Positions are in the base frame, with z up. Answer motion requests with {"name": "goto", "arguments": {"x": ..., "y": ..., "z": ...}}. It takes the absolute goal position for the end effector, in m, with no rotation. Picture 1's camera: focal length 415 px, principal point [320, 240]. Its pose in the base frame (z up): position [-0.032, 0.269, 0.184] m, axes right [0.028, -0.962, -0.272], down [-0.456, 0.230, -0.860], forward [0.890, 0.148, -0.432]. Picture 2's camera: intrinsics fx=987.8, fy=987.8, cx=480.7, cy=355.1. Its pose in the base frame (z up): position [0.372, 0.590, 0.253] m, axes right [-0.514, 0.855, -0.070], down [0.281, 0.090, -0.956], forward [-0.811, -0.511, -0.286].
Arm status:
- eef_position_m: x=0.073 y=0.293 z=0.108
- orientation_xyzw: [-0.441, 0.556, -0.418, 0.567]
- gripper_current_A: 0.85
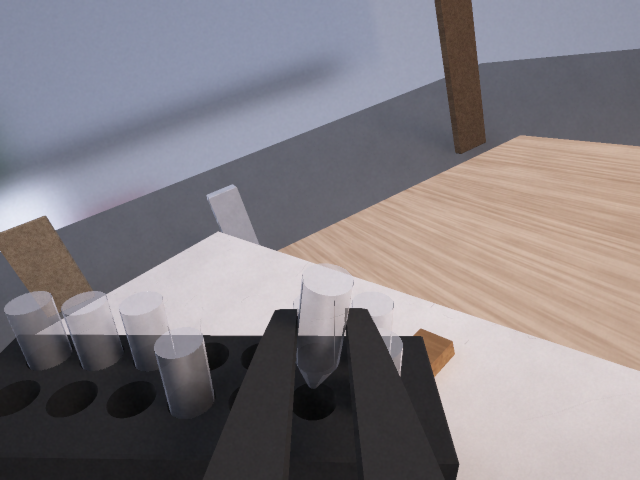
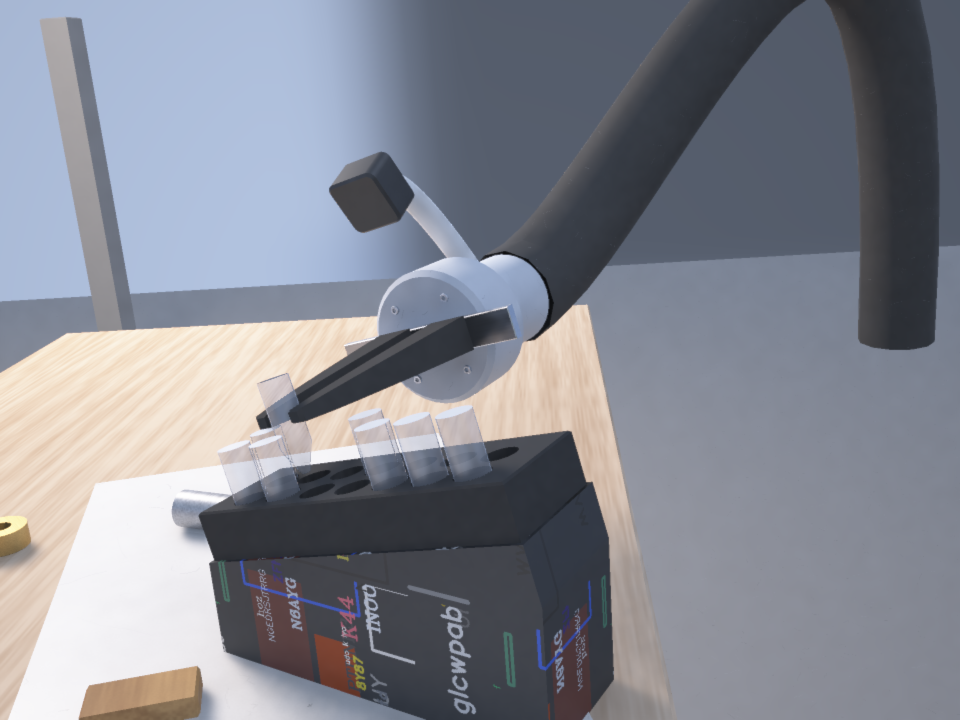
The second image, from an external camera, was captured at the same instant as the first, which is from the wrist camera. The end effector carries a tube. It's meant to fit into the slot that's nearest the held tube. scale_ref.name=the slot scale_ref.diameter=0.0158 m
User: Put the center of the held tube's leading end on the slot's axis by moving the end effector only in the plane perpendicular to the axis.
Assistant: {"name": "goto", "arguments": {"x": 0.069, "y": 0.293, "z": 0.108}}
